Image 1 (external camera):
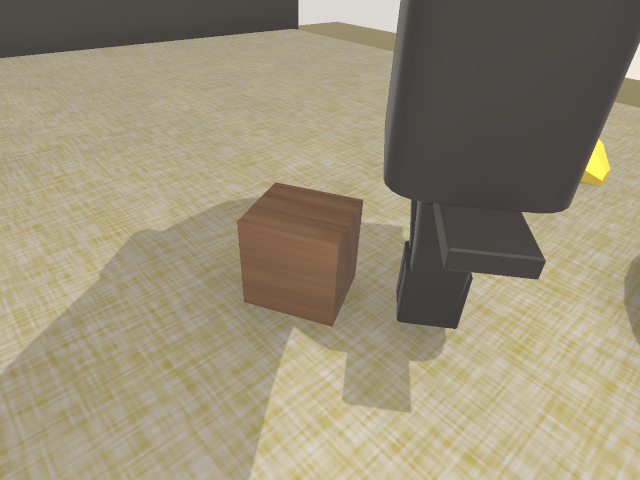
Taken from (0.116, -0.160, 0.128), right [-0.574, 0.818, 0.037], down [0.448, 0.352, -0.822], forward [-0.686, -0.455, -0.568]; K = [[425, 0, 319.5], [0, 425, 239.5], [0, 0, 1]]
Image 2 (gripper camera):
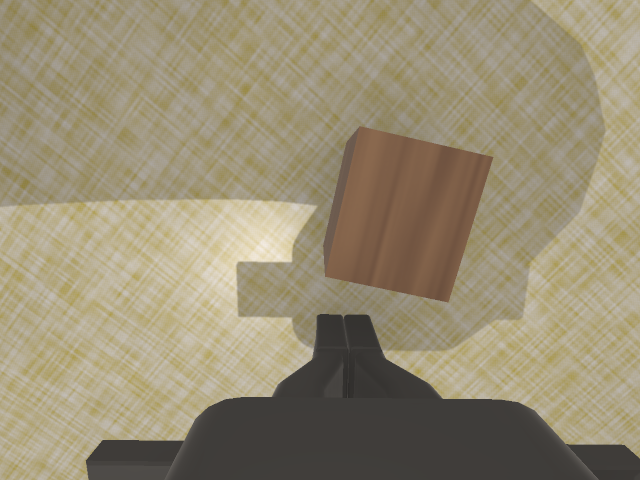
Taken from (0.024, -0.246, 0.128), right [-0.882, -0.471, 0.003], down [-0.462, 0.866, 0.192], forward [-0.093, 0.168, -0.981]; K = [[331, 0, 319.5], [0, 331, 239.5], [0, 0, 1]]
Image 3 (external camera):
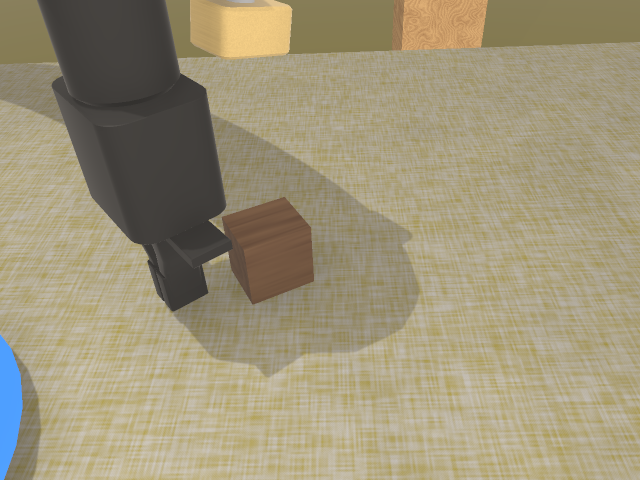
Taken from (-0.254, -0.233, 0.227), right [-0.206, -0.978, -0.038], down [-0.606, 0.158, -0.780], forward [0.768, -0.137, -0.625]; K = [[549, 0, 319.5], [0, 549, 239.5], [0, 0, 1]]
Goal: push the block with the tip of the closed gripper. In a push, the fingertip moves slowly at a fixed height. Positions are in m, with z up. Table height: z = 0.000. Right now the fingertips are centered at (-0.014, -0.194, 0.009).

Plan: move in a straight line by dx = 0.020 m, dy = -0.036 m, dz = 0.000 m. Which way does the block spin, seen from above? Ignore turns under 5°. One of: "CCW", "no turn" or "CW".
CW
